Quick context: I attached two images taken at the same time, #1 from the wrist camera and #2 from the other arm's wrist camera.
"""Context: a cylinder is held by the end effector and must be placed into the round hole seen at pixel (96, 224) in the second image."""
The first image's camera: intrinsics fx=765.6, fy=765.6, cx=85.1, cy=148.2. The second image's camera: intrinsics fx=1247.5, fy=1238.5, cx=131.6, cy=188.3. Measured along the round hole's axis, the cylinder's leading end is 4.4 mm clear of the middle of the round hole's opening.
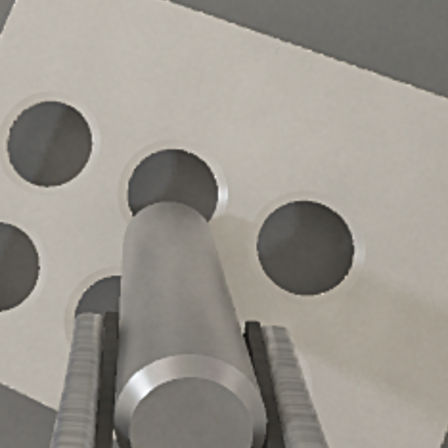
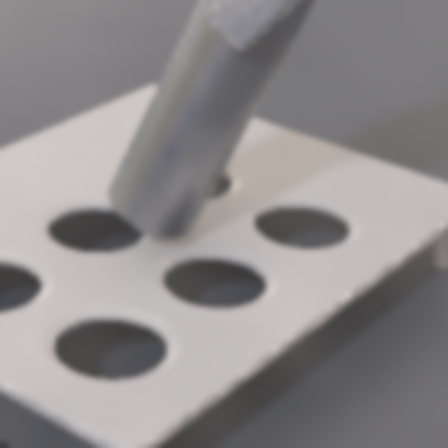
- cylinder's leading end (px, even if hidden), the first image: [167, 242]
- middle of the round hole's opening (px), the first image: [171, 193]
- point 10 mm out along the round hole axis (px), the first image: [169, 188]
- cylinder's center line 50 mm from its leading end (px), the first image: [180, 351]
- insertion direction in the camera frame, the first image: [0.17, 0.15, 0.97]
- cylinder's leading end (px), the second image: [146, 216]
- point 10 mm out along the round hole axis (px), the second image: [97, 182]
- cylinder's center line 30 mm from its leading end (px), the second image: [209, 93]
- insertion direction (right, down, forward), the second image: [-0.03, 0.89, 0.45]
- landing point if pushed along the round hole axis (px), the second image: [145, 235]
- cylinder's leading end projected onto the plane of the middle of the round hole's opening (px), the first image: [169, 242]
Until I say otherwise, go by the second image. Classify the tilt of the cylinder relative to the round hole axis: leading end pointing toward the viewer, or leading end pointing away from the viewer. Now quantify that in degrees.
away, 1°
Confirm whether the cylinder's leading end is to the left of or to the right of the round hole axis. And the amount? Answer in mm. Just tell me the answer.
right, 10.3 mm
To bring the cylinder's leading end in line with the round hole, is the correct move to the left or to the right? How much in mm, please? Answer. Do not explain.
left, 10.3 mm
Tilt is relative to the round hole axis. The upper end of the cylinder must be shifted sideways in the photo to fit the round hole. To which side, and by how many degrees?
Left, 22°
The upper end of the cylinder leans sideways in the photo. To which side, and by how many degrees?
Right, 22°
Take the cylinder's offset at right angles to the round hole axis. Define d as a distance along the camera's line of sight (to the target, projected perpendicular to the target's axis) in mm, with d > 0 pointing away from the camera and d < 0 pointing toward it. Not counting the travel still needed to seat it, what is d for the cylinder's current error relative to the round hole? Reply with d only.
-3.9
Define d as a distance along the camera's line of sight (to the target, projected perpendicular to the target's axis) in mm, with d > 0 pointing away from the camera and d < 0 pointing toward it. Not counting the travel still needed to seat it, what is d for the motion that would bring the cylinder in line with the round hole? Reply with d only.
3.9
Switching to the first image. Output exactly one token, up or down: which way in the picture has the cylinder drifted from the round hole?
down
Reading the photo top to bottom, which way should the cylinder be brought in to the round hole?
Toward the top
